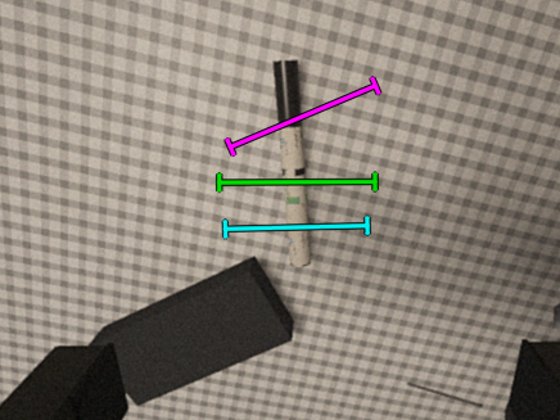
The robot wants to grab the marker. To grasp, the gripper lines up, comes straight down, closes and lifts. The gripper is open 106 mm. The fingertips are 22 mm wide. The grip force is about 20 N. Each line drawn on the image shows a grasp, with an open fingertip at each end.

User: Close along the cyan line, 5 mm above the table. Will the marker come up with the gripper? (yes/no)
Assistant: yes
